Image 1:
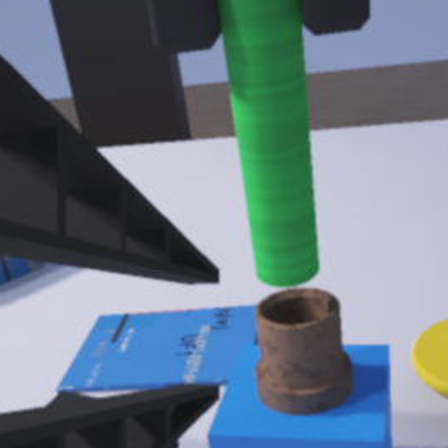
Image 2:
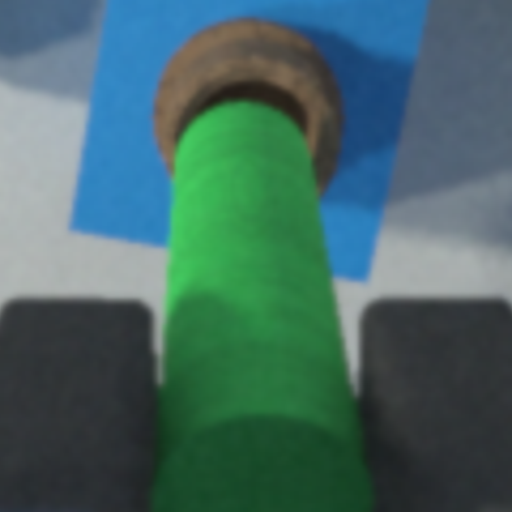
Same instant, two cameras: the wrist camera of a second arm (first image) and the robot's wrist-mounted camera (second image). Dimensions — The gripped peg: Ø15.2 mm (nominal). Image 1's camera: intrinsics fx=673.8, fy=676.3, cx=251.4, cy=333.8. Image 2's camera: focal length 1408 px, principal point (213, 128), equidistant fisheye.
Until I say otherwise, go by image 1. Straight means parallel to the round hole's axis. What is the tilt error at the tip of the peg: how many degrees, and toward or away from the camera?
8° away from the camera
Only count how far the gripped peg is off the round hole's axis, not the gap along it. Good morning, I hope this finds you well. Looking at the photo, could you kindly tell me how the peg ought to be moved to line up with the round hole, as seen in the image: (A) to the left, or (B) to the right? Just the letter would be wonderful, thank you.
B
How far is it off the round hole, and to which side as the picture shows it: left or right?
1.3 mm to the left
